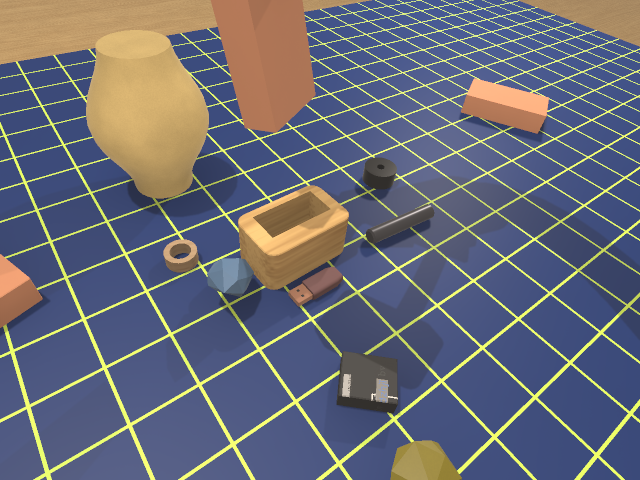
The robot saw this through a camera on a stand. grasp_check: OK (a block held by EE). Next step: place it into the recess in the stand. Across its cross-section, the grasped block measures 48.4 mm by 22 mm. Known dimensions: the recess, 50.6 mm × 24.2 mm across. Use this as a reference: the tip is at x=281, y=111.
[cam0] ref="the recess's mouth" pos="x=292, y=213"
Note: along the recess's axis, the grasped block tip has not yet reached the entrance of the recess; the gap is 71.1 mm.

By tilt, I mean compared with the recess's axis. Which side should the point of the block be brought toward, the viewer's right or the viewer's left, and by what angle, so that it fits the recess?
The viewer's left, 11°
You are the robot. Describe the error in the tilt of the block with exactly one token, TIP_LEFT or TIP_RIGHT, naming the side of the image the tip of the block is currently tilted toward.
TIP_RIGHT
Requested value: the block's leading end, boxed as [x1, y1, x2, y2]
[246, 93, 314, 132]
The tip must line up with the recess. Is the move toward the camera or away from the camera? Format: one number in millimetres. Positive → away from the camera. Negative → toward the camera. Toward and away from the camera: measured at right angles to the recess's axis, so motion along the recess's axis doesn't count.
-14
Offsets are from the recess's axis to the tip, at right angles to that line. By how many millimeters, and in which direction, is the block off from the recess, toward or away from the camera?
14 mm away from the camera
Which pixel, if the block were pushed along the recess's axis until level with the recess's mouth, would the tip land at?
x=280, y=199
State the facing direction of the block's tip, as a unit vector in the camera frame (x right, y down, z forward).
[0.12, 0.74, 0.66]
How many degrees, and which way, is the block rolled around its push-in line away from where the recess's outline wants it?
24° counterclockwise.
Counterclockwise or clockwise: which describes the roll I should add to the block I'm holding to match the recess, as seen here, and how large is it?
Clockwise, 24°.
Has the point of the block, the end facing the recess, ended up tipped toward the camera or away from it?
Toward the camera
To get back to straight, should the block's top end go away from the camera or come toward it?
Toward
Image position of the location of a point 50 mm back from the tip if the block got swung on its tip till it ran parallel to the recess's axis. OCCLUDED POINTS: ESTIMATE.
x=283, y=26
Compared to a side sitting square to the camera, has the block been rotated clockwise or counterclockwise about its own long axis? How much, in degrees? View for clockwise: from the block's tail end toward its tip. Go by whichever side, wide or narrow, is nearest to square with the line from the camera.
clockwise, 36 degrees
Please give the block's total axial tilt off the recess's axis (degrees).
12 degrees
